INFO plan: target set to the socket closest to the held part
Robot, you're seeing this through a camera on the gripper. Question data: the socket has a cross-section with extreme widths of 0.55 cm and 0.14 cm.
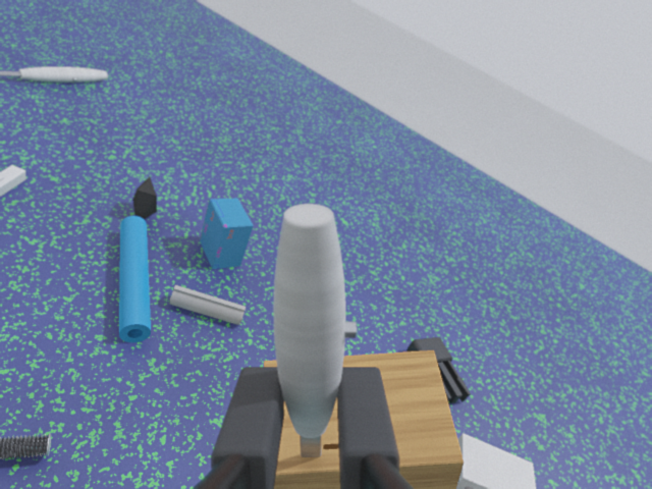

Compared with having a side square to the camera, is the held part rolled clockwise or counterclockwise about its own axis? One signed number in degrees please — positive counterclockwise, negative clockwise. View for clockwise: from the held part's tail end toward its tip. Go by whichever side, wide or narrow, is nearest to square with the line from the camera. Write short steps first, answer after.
Across its tip, its midline runs from (300, 455) to (321, 455)
Square to the camera, that would run from (300, 455) to (321, 454)
So it's rolled about 2° clockwise
Answer: -2
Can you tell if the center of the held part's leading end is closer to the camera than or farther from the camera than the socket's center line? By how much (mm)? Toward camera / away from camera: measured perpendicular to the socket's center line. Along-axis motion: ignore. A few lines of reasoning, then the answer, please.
Tip at (310, 455), socket at (333, 446)
Gap along the axis ≈ 0.2 mm
Pushed straight in, it lands at (310, 455)
Its miss has a component of 6.9 px closer to the camera
Scale that way ≈ 3.85 px/mm
Offset = 6.9 / 3.85 = 1.8 mm
Answer: 1.8 mm closer
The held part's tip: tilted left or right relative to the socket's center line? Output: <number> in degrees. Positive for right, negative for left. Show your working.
Tip at (310, 455)
50 mm back along its center line: (309, 321)
If it were straight, that would be at (295, 321)
The difference has a component of 14.0 px right
At about 5.47 px/mm, that's 14.0 / 5.47 = 2.6 mm
Its tail end leans asin(2.6 / 50) = 3° that way, so its tip points left
Answer: -3
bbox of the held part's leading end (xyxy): [300, 452, 321, 457]
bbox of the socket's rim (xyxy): [322, 443, 344, 449]
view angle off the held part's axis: 27 deg
